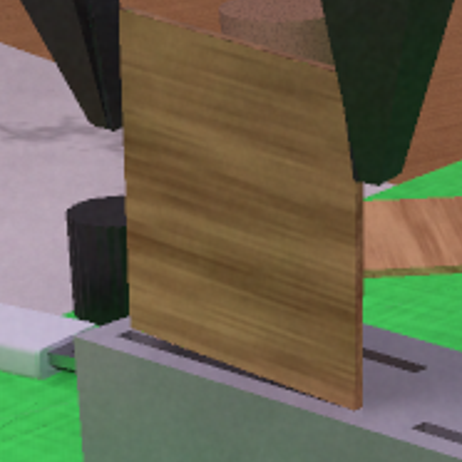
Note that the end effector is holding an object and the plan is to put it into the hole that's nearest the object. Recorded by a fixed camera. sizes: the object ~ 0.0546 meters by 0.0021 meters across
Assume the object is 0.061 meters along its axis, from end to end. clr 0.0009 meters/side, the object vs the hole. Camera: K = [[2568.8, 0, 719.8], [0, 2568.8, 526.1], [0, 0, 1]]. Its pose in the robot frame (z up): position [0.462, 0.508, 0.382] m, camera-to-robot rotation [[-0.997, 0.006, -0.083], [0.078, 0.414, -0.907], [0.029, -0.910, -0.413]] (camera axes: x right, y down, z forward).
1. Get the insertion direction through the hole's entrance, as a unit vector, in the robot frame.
[0.00, 0.00, -1.00]
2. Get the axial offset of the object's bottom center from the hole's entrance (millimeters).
1.8 mm
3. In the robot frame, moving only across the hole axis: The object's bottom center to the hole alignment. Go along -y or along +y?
-y
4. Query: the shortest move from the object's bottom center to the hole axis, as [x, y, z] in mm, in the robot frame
[2.8, -4.9, 0.0]
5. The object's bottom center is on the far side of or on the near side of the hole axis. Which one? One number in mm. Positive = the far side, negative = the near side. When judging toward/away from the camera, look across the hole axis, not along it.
-5.2
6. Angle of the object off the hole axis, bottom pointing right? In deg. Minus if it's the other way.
-1.8
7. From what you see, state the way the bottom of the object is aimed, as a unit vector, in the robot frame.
[0.04, -0.05, -1.00]
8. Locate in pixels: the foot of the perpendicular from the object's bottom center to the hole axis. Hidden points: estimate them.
[230, 357]
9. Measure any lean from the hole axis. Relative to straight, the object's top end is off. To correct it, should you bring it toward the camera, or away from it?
away
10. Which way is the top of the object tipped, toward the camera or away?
toward
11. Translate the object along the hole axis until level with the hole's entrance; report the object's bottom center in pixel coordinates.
[243, 376]
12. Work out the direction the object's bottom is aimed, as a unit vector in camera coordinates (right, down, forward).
[-0.07, 0.89, 0.45]
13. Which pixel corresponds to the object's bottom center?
[243, 367]
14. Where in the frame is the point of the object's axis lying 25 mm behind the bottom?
[241, 237]
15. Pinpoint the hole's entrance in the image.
[230, 366]
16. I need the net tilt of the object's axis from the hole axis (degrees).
3.5°
